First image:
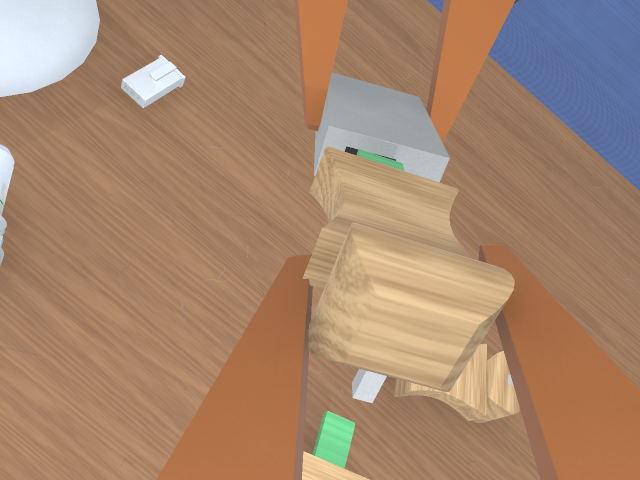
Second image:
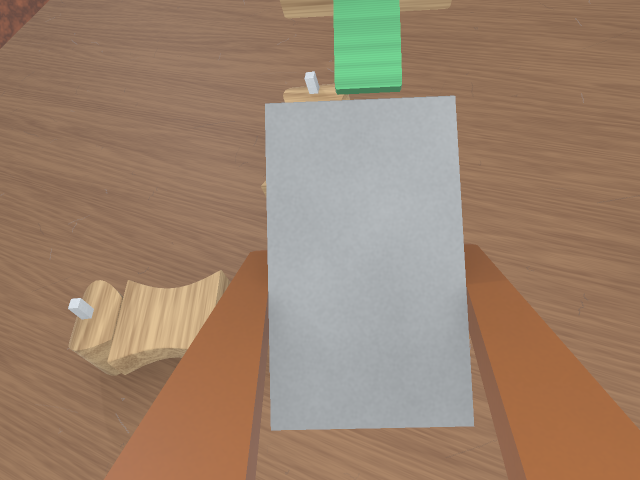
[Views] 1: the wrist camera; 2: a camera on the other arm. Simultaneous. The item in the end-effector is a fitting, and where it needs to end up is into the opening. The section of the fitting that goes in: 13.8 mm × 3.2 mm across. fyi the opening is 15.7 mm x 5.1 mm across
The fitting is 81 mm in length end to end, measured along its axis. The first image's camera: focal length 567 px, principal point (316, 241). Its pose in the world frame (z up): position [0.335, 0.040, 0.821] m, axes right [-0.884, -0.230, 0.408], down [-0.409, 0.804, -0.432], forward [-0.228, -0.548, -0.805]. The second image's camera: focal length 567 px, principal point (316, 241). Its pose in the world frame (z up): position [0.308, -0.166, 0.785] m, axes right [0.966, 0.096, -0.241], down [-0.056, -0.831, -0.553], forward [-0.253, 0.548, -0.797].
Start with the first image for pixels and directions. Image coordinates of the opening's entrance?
(368, 160)

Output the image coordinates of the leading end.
(378, 160)

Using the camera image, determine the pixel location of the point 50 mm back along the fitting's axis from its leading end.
(393, 249)

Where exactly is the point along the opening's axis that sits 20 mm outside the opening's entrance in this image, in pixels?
(373, 189)

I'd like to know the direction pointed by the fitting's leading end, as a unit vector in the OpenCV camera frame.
[0.03, -0.51, 0.86]

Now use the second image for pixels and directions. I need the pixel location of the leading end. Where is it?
(368, 90)

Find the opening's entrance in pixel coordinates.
(378, 110)

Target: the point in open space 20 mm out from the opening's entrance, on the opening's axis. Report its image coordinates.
(374, 20)

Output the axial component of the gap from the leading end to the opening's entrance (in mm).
3.7 mm

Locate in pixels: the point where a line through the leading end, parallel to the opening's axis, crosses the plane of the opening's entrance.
(369, 107)

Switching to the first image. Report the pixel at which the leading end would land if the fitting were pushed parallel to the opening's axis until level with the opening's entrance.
(377, 155)

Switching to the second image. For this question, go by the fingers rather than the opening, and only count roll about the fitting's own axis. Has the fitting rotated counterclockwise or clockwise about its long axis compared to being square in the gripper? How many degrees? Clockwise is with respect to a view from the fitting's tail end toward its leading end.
Clockwise, 24 deg

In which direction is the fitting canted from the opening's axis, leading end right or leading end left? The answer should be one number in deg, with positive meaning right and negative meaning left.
-1

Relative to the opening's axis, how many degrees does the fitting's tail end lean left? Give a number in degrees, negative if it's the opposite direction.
-1

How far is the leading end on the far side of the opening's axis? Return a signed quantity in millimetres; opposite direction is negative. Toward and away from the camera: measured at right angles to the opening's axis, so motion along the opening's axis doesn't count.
-2.3

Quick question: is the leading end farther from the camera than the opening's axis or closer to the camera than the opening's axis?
Closer

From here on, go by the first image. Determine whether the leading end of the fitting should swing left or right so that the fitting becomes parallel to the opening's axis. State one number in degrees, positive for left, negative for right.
+1

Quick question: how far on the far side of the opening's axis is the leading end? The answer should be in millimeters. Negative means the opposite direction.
-0.9

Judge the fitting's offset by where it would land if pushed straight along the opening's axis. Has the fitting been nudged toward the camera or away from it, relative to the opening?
Toward it
